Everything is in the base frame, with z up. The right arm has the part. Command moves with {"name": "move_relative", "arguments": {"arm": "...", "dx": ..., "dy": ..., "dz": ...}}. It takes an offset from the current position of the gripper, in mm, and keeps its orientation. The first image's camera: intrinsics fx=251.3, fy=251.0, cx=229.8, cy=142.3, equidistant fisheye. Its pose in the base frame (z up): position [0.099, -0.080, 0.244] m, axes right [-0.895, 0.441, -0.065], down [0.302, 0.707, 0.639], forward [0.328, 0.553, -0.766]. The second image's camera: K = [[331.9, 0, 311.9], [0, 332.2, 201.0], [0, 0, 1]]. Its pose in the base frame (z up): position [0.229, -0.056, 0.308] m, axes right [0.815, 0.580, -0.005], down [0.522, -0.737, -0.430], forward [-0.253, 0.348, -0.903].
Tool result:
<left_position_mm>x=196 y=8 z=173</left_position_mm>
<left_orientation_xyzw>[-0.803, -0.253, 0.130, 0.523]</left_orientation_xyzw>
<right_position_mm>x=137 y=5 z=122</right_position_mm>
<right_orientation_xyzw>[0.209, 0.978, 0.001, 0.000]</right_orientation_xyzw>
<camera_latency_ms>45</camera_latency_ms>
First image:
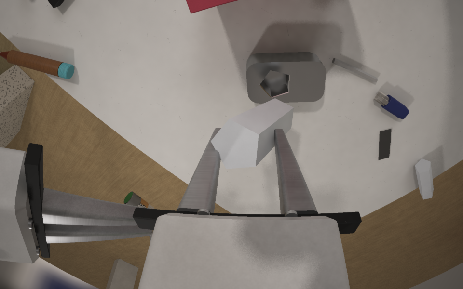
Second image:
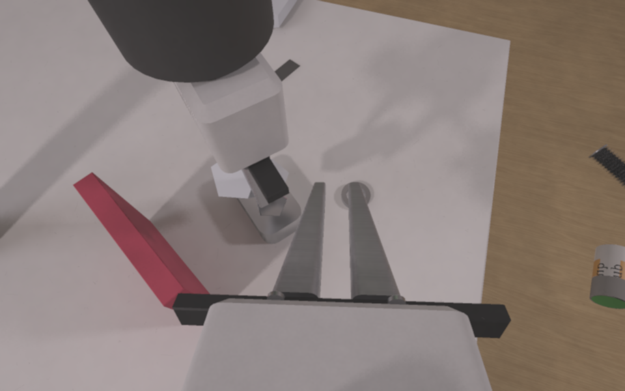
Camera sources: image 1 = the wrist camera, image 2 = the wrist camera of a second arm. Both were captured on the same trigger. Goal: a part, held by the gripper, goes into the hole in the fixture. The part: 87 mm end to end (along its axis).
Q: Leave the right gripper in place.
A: {"name": "move_relative", "arguments": {"arm": "right", "dx": 0, "dy": 0, "dz": 0}}
